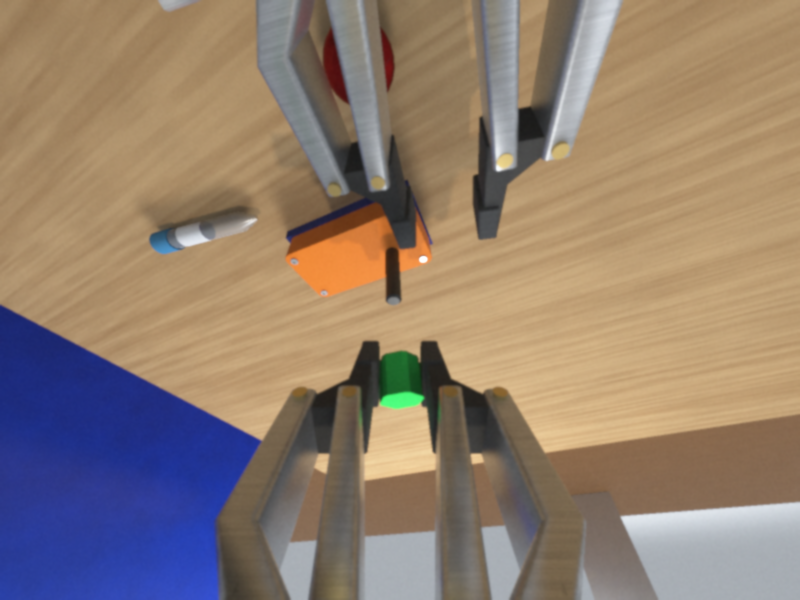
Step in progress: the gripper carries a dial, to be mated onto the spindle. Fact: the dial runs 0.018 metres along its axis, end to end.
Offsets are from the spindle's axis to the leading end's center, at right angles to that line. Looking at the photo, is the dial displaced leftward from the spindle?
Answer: No

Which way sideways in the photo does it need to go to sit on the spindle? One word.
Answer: left

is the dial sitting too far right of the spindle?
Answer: yes

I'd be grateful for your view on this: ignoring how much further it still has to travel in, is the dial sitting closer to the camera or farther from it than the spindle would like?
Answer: closer

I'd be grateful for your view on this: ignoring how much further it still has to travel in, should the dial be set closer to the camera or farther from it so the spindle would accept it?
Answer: farther
